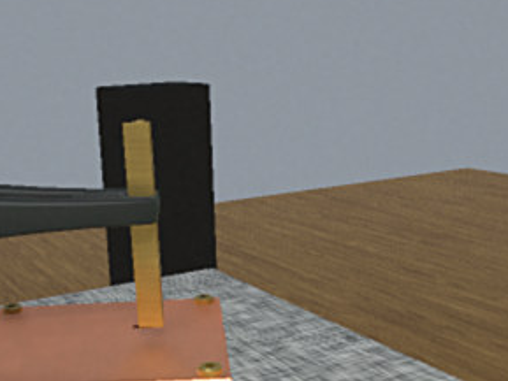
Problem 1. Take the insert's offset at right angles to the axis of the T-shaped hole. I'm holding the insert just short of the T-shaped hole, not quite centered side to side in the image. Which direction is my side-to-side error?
Rightward.
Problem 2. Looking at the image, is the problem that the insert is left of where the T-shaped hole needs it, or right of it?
It's right of it.
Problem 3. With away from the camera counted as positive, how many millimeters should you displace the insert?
11.7 mm
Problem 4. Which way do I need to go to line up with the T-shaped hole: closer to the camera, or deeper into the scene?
Deeper into the scene.
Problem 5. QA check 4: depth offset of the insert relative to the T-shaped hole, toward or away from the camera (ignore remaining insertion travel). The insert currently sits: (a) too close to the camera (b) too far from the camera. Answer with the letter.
a
